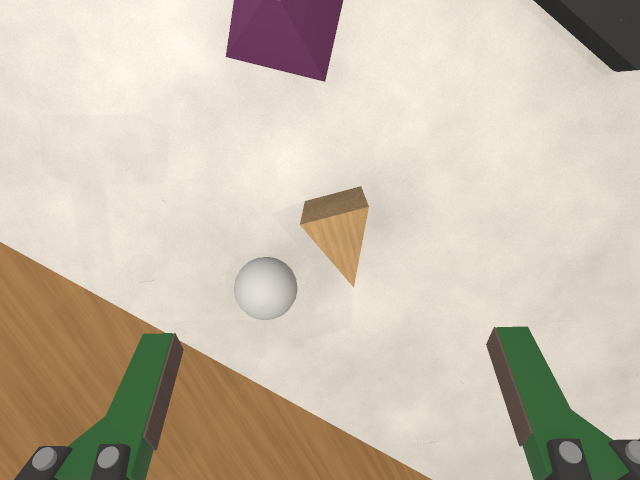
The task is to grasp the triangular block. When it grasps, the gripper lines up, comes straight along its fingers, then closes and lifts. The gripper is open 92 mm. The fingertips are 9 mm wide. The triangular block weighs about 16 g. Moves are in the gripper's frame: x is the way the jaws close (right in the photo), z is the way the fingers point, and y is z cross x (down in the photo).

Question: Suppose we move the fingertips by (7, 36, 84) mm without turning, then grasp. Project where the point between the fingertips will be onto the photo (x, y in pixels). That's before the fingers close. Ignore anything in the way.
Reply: (344, 233)

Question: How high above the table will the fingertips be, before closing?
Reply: 26 mm

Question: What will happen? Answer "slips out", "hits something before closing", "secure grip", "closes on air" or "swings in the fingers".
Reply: secure grip

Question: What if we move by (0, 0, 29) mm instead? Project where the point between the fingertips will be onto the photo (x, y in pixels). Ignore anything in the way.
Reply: (331, 267)

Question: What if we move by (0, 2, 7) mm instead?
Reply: (332, 324)
